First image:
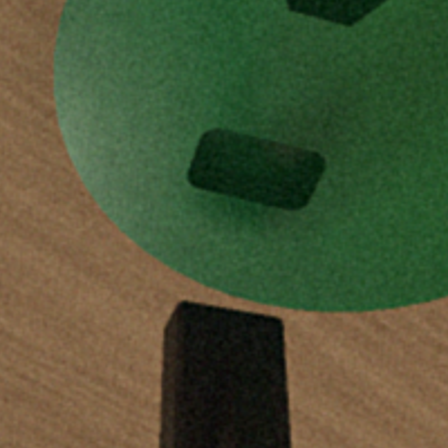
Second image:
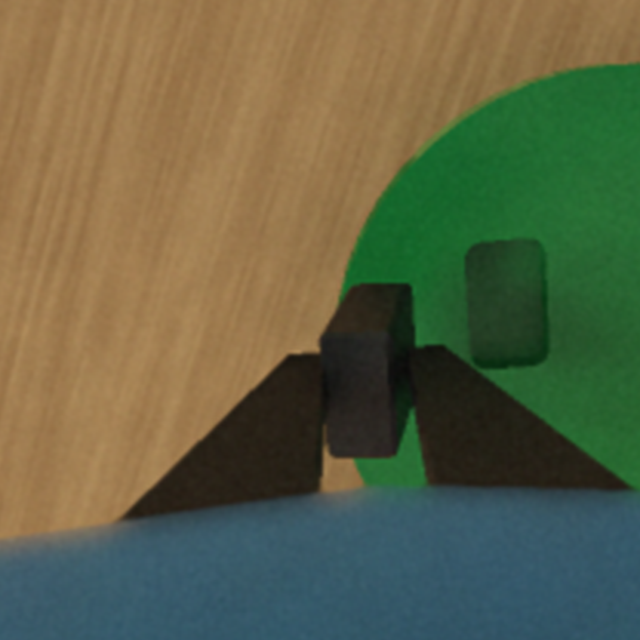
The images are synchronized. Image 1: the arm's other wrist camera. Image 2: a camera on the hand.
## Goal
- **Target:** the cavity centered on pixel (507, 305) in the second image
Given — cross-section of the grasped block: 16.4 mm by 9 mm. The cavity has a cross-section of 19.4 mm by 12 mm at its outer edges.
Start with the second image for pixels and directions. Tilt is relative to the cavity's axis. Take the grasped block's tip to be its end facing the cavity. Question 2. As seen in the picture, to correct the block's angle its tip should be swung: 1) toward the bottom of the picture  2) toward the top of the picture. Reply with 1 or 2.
1
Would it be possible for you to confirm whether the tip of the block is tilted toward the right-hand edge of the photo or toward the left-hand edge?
It is tilted toward the right-hand edge.
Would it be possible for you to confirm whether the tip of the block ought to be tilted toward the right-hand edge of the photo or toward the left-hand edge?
It ought to be tilted toward the left-hand edge.
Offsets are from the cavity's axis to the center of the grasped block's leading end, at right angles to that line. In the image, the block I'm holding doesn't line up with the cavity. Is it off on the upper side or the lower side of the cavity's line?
lower
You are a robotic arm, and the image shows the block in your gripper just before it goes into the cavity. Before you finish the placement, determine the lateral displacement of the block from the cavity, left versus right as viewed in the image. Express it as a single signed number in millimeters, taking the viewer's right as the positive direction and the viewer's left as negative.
-18.7 mm
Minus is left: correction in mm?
18.7 mm
